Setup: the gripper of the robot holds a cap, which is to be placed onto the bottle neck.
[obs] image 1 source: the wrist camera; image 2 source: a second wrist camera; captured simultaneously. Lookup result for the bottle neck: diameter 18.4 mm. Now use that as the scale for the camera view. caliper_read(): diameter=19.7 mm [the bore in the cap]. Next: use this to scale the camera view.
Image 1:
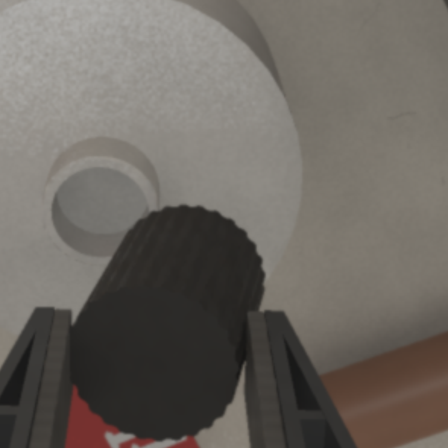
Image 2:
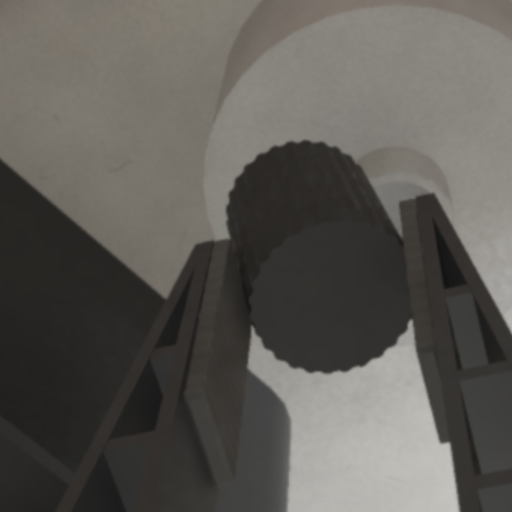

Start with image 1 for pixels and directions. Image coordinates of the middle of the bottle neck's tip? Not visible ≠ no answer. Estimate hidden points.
(100, 212)

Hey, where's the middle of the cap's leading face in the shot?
(190, 274)

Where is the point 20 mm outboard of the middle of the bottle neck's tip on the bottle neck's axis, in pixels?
(92, 269)

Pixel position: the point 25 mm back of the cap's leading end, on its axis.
(155, 354)

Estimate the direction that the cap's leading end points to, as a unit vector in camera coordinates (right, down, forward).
[0.21, -0.34, 0.92]

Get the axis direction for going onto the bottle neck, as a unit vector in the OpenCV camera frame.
[0.01, -0.35, 0.94]

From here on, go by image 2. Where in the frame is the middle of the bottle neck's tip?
(397, 223)

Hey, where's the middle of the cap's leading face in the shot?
(299, 209)

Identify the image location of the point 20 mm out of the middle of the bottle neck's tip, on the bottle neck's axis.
(405, 291)

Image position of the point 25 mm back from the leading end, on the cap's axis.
(331, 287)

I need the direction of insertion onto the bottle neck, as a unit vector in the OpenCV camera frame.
[0.01, -0.37, 0.93]

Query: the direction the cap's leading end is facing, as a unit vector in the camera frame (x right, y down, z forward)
[-0.18, -0.32, 0.93]

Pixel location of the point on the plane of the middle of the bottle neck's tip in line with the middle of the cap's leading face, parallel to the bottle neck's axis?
(300, 196)

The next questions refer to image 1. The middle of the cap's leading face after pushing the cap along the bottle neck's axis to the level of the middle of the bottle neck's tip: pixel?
(189, 263)

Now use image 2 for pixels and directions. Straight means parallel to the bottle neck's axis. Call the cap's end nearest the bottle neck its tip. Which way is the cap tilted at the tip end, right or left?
Left

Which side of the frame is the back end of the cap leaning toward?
Right

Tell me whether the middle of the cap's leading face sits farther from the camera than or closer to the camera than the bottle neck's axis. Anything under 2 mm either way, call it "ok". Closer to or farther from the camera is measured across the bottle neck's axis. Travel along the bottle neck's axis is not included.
closer

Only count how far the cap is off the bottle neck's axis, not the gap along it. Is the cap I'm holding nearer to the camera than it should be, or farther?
It's nearer than it should be.

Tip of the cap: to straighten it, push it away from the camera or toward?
Toward

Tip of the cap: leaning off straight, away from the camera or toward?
Away
